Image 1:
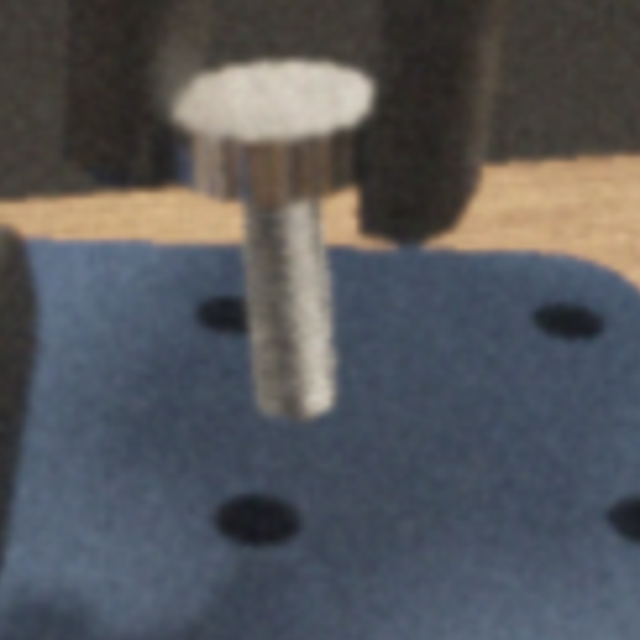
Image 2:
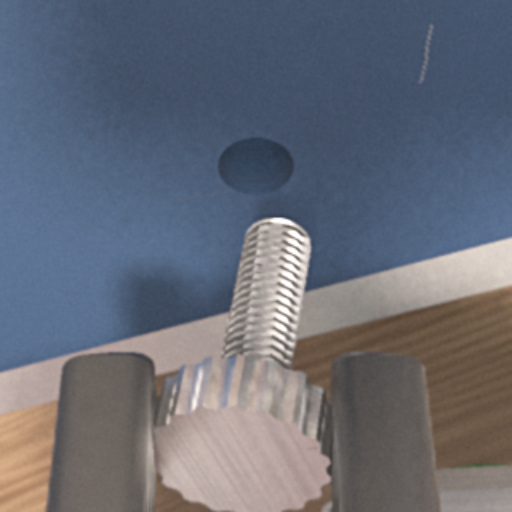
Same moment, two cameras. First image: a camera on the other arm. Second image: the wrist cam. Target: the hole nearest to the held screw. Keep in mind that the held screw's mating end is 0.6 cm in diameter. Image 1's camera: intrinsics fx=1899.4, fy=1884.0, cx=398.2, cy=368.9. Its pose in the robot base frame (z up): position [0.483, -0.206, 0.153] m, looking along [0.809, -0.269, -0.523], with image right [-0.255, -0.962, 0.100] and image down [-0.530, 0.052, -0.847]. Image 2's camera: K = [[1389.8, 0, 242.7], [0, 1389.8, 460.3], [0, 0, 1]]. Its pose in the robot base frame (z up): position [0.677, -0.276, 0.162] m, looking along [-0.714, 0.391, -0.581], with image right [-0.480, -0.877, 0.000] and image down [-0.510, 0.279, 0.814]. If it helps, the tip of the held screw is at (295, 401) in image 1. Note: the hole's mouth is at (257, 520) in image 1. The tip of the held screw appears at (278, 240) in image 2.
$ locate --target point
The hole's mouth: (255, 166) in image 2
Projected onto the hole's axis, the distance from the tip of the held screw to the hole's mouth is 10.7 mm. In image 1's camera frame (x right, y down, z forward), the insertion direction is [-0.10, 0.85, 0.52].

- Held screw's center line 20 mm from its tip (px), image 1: (277, 155)
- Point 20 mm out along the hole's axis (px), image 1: (274, 297)
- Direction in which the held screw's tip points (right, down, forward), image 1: [0.04, 0.87, 0.49]
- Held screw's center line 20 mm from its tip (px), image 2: (246, 420)
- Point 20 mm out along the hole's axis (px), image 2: (257, 331)
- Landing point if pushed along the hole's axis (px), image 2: (276, 155)
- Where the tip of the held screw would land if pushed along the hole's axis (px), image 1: (285, 516)

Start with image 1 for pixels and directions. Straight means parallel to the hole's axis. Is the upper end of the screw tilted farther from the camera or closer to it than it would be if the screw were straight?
farther

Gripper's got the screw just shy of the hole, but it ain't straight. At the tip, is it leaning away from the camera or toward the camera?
Toward

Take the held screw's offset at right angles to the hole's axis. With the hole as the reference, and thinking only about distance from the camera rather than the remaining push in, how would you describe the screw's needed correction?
Closer to the camera

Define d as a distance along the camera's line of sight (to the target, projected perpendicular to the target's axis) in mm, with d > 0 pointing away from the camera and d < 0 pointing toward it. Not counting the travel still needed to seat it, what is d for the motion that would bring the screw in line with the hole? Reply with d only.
-0.8

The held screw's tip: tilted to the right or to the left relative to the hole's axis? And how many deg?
Right, 7.8°

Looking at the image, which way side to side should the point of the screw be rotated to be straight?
Left

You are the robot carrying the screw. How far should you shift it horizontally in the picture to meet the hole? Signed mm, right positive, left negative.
-2.2 mm

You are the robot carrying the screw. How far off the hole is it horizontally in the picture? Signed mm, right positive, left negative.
+2.2 mm
